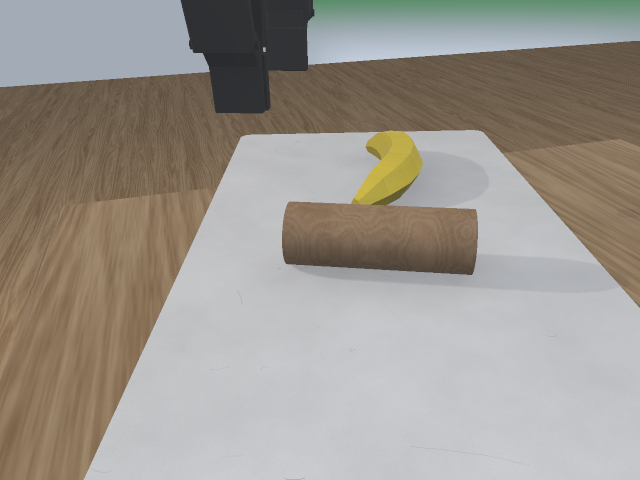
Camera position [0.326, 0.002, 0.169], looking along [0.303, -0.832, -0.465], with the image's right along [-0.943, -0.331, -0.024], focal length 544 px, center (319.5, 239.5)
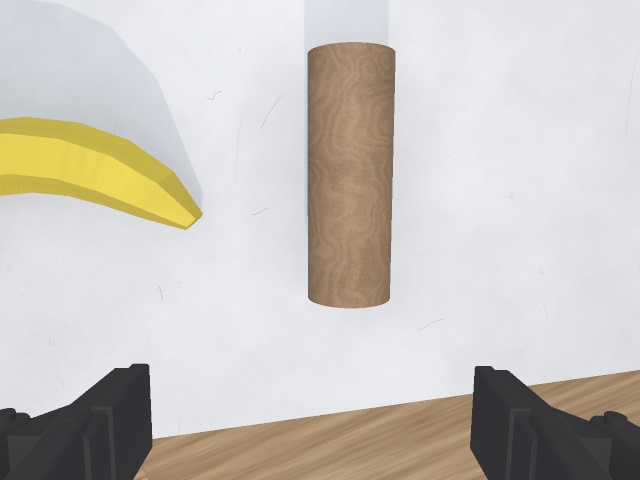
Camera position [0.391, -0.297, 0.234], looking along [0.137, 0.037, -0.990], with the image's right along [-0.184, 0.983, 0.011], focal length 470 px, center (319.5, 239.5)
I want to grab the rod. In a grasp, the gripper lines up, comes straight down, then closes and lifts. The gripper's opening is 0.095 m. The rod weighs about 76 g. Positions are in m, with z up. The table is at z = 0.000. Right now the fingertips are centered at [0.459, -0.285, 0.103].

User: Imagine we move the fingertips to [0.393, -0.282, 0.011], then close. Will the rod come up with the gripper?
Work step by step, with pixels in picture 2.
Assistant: Open fingertips: [244, 182] and [445, 184]
Their height above the table: 0.011 m
Way in: clear.
The fingers overlap it by 0.028 m from their tips.
Width at the pads: 0.037 m
Once gripped, the pads press on it head-on.
Weight: about 76 g
Center of mass: [349, 179], 0.002 m horizontally from the middle of where it's gripped
The pads can hold that.
Answer: Yes
